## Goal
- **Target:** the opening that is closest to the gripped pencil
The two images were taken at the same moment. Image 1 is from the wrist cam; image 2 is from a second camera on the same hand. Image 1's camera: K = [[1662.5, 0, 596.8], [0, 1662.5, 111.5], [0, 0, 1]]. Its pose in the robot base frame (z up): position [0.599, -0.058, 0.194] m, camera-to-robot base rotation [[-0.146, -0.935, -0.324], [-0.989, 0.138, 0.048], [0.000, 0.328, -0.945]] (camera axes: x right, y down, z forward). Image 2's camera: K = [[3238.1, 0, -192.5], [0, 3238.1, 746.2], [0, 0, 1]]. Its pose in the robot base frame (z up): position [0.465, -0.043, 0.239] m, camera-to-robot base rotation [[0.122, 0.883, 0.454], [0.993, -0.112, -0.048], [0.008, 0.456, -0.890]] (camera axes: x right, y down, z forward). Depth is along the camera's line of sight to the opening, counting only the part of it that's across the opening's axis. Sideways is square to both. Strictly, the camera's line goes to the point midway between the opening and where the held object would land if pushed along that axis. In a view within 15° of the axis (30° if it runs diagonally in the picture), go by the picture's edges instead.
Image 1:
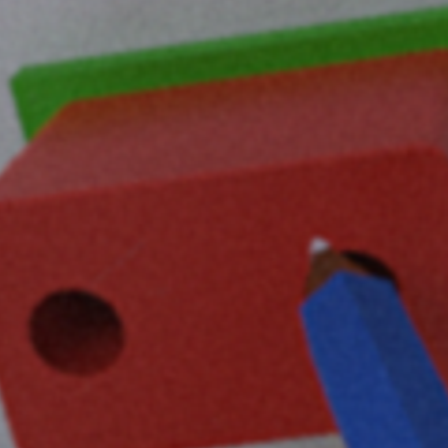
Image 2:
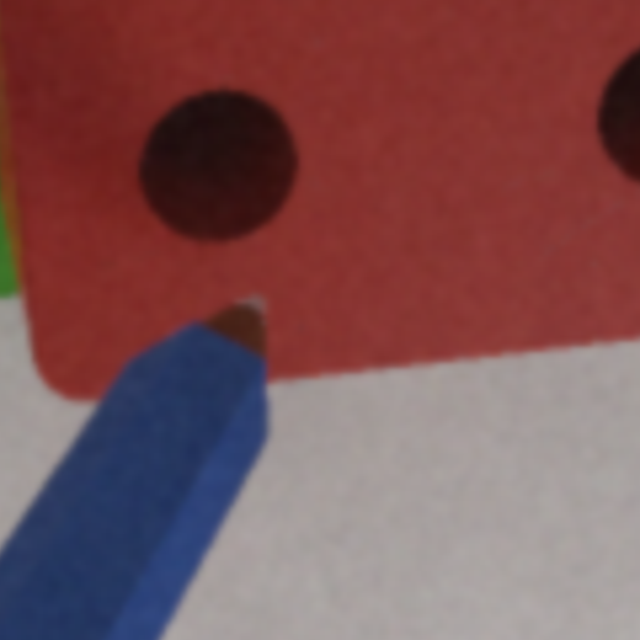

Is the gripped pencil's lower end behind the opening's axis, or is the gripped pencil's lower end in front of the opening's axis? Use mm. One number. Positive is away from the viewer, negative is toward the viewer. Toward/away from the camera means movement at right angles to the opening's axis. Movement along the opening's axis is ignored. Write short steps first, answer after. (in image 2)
Image 2: leading end at [256, 302], opening at [218, 166]
Image 1: leading end at [317, 243], opening at [352, 295]
Let g be the gap along the axis, d the offset away from image 2's camera, and s the offset to the right in image 2
s ≈ -0.9 mm
In image 2 it looks 8.8 mm out along the axis: 0.32 g + 0.95 d + 0.01 s = 8.8
In image 1 it looks -3.8 mm out along the axis: 0.45 g - 0.64 d + 0.62 s = -3.8
Solving: g = 4.0 mm, d = 7.9 mm
Answer: +7.9

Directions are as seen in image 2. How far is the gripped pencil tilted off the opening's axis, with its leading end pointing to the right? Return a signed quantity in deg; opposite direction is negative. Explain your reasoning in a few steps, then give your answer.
Leading end at [256, 302]
50 mm back along its center line: [66, 617]
If it were straight, that would be at [388, 637]
The difference has a component of 291.0 px to the left
At about 20.05 px/mm, that's 291.0 / 20.05 = 14.5 mm
Its back end leans asin(14.5 / 50) = 17° that way, so its leading end points to the right
Answer: +17
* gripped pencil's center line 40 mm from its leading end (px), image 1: [403, 437]
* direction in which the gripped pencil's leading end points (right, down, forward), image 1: [-0.32, -0.30, 0.90]
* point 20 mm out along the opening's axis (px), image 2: [260, 268]
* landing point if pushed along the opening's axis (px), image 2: [248, 281]
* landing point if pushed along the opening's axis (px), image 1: [324, 227]
